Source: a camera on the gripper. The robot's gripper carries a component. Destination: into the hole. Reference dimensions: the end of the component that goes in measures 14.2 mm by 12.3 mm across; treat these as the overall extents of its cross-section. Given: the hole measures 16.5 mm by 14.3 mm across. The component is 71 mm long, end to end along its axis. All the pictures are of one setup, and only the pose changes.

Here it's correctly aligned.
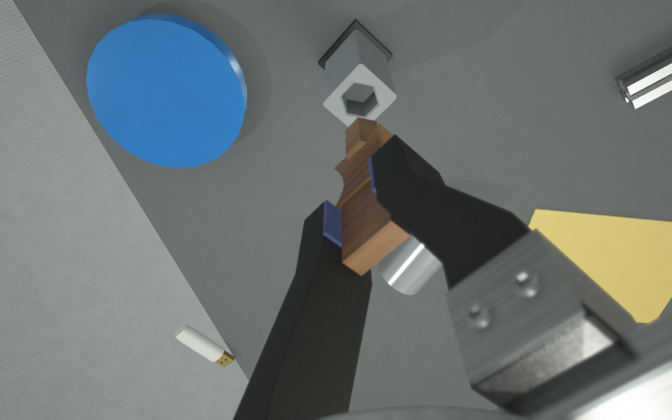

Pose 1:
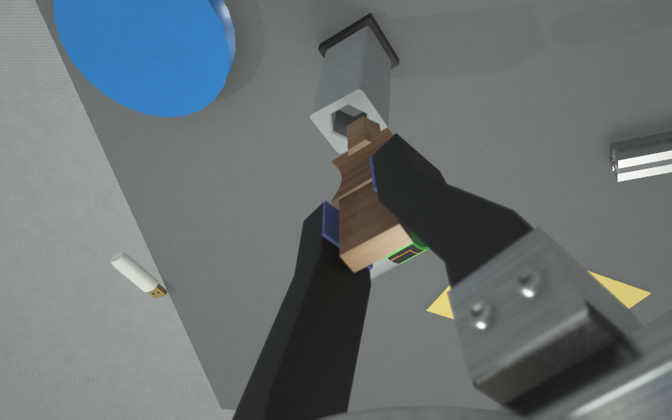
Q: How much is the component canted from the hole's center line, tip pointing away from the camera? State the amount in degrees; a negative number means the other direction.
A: +10

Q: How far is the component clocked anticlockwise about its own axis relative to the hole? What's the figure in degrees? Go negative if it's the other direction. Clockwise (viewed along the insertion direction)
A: +1

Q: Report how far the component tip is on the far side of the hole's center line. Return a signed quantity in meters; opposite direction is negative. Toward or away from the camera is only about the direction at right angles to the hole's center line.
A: -0.004

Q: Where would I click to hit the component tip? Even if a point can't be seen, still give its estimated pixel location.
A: [363, 132]

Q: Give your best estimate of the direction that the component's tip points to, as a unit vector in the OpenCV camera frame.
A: [0.00, -0.56, 0.83]

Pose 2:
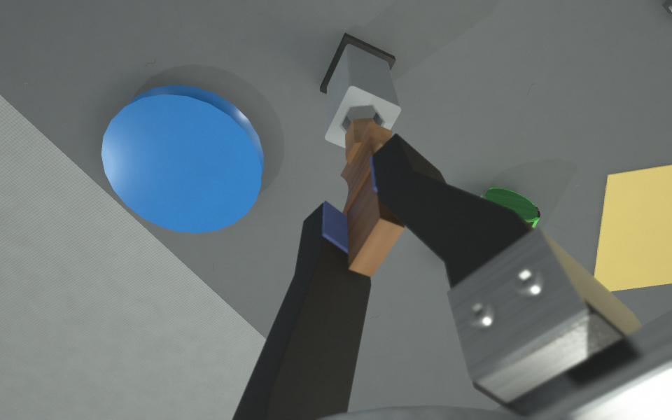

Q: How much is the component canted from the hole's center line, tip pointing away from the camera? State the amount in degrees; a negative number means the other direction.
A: 0

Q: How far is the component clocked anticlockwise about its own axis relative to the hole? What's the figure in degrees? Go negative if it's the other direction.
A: 0

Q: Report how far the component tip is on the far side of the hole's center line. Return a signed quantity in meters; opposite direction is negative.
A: 0.000

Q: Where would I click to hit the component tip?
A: [363, 132]

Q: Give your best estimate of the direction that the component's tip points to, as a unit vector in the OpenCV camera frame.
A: [0.00, -0.56, 0.83]

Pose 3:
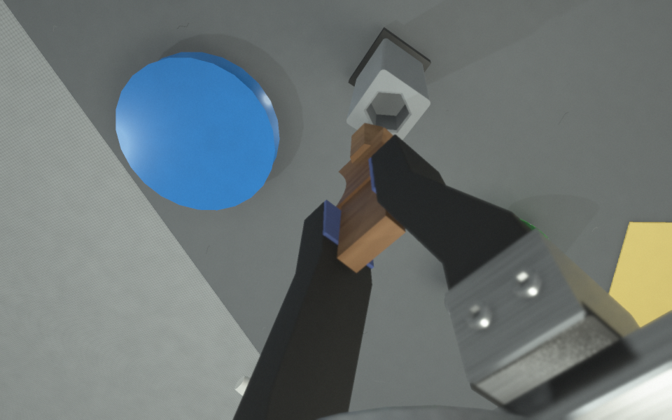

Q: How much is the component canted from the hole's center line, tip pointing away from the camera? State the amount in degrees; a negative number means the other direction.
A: -1

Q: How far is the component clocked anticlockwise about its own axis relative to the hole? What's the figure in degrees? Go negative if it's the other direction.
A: -9

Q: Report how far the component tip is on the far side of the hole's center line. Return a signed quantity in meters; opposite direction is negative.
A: +0.010

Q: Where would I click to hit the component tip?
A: [369, 138]

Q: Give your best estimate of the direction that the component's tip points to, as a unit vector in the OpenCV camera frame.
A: [0.06, -0.51, 0.86]

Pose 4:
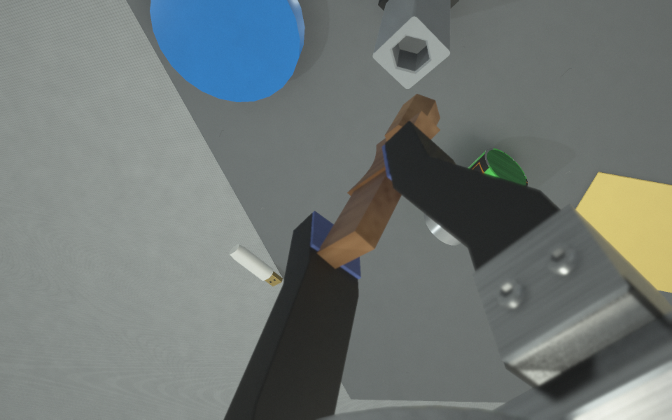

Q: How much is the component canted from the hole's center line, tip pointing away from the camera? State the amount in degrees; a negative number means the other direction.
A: -2

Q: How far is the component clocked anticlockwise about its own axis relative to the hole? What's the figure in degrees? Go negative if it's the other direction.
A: +3

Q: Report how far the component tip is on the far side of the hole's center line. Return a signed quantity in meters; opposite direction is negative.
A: +0.001

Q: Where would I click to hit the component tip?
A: [422, 110]

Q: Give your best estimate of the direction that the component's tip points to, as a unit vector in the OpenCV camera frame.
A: [0.41, -0.66, 0.63]

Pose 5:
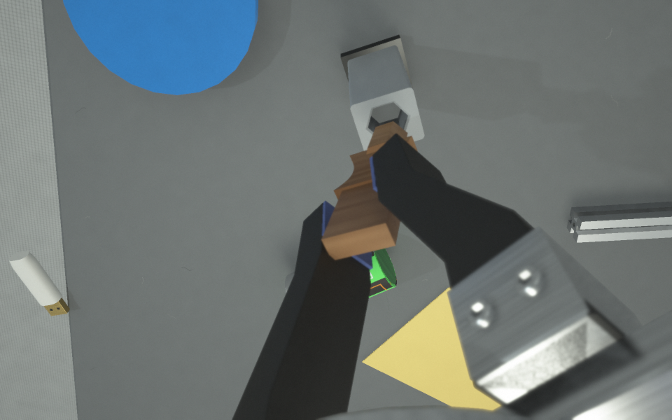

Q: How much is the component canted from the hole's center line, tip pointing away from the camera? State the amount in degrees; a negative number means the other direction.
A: +6

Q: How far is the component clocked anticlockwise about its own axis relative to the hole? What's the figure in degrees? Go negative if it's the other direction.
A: +6

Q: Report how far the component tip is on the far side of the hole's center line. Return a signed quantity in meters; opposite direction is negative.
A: +0.002

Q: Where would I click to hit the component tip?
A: [390, 137]

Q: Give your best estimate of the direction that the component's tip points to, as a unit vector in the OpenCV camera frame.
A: [0.21, -0.51, 0.84]

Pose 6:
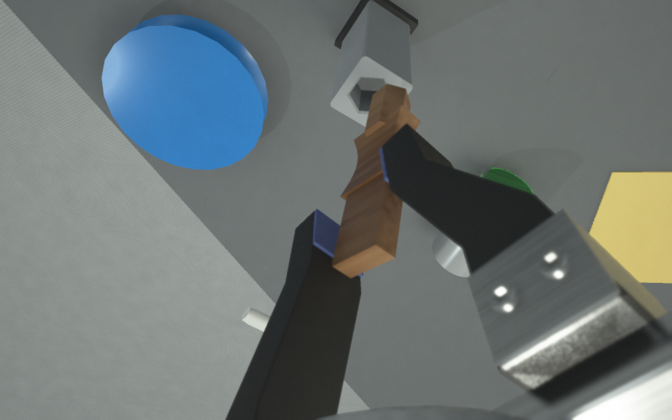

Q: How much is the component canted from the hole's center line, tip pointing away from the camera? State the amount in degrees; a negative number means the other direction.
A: -9

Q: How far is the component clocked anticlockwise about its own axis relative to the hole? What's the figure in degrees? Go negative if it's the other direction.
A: -10

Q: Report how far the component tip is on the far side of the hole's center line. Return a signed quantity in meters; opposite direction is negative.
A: -0.004

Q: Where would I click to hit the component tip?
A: [391, 98]

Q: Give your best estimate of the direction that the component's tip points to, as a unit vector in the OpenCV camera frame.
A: [0.18, -0.76, 0.62]

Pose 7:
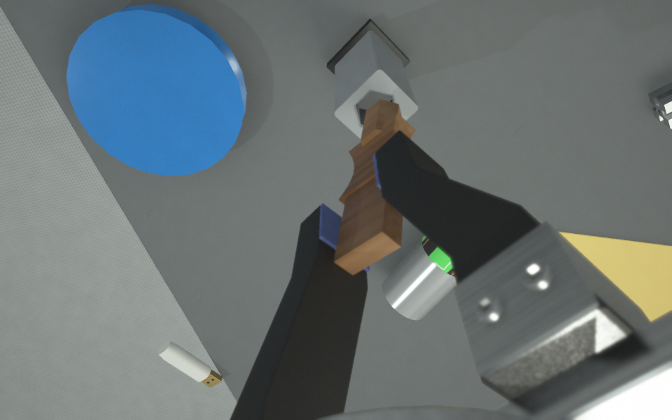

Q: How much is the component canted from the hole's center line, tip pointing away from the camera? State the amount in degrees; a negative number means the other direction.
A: -6

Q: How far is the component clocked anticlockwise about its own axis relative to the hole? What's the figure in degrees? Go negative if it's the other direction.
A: +1

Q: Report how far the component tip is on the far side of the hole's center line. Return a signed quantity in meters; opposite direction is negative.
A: -0.001

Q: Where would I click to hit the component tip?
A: [384, 114]

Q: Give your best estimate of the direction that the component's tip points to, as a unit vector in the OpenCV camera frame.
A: [0.14, -0.67, 0.73]
